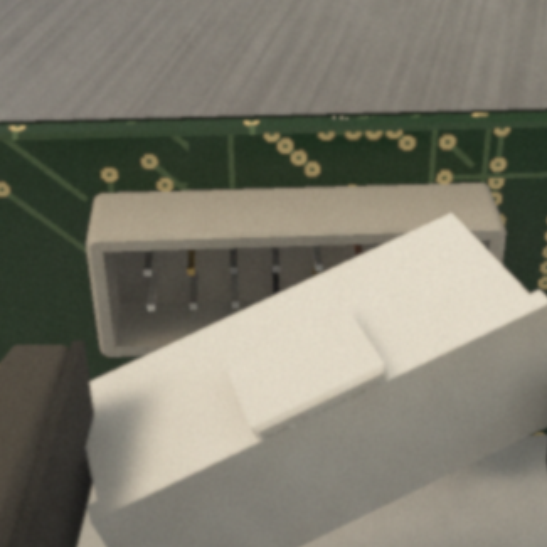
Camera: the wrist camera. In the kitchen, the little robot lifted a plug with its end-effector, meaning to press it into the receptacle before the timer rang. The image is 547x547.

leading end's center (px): (285, 344)
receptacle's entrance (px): (298, 294)
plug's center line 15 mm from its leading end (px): (335, 438)
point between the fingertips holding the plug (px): (323, 402)
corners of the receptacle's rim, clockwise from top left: (102, 251), (490, 240), (479, 334), (114, 347)
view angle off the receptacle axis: 35°
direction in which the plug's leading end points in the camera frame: [-0.29, -0.48, 0.83]
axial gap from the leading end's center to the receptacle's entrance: 9.8 mm
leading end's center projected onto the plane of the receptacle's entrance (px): (281, 283)

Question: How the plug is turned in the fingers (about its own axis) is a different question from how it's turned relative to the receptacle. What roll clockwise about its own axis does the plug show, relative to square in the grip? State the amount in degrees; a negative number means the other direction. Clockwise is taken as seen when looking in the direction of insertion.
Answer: -20

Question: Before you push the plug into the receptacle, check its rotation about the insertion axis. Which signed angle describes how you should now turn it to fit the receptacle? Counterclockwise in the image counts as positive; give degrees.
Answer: -19°

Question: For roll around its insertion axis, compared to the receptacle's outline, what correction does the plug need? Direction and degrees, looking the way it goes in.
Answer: Clockwise 19°

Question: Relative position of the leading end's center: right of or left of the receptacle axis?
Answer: left

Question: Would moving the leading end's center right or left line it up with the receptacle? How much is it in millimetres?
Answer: right, 1.6 mm

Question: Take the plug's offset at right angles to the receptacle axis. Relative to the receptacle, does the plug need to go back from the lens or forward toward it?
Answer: Back from the lens, 1.5 mm.

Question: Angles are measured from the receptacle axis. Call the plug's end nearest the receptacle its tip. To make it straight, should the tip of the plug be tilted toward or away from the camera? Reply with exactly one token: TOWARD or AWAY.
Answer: TOWARD

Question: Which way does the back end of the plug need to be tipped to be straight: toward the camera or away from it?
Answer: The back end needs to be tipped away from the camera.

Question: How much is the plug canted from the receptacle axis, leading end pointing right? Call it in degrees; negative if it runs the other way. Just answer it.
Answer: -13

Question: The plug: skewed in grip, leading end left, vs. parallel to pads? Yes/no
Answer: yes
